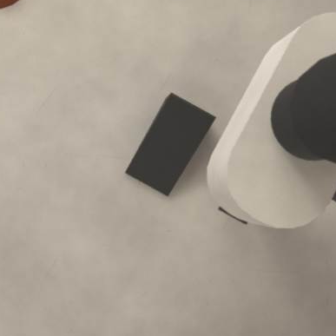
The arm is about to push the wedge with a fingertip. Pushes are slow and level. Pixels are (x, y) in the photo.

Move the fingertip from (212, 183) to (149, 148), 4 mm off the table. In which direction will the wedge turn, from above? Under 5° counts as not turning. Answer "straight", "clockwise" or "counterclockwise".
clockwise
